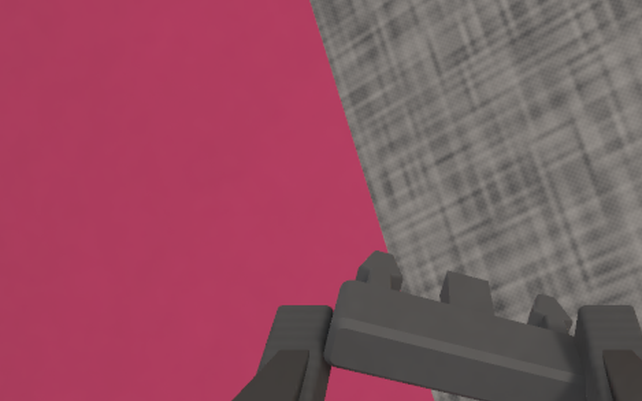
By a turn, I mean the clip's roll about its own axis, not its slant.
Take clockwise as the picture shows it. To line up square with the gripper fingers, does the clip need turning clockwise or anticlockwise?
Anticlockwise

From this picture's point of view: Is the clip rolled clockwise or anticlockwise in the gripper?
Clockwise

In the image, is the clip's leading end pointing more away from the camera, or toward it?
Away

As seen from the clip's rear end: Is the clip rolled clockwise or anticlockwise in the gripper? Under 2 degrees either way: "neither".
Clockwise
